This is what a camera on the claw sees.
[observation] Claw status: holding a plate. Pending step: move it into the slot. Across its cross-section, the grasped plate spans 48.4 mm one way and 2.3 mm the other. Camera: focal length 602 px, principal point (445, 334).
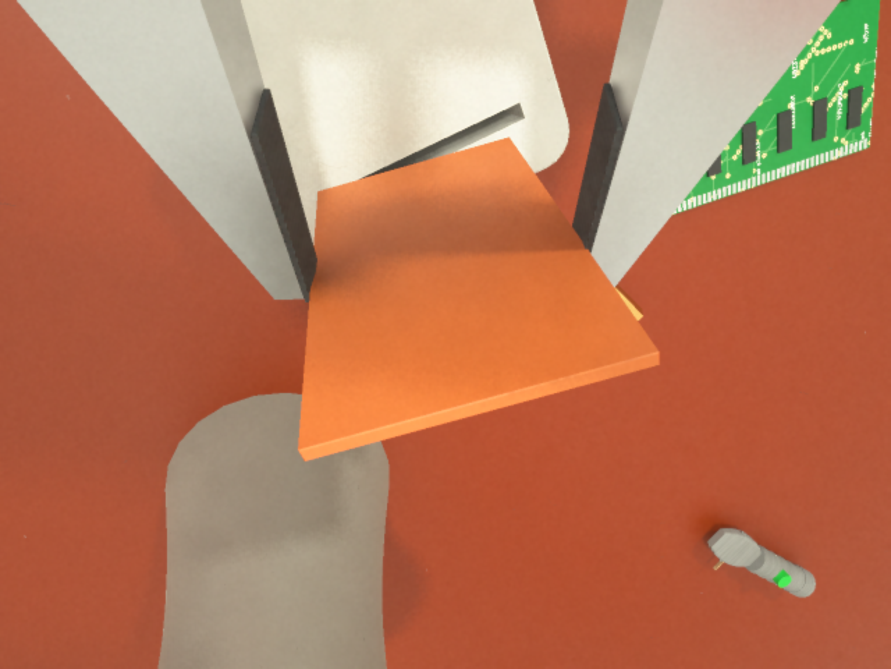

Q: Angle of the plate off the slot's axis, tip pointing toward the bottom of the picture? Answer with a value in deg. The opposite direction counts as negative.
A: -11

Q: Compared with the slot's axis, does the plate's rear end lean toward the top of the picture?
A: no

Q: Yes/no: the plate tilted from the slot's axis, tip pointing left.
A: no

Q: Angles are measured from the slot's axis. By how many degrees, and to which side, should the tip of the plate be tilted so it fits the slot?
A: 4° to the left

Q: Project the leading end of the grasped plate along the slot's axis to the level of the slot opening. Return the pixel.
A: (412, 166)

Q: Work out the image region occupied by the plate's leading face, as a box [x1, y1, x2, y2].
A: [317, 136, 510, 199]

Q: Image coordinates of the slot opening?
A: (431, 153)

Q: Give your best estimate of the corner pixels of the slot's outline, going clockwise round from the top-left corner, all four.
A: (336, 189), (519, 102), (525, 118), (344, 204)

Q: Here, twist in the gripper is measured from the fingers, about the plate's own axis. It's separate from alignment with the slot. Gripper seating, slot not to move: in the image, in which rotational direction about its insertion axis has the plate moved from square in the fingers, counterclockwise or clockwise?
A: Counterclockwise

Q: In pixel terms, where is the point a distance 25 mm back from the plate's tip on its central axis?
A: (425, 211)

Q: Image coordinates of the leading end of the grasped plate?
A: (414, 168)

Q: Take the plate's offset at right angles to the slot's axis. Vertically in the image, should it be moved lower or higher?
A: Higher

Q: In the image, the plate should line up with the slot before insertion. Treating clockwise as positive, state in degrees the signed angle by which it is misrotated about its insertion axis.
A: +7°
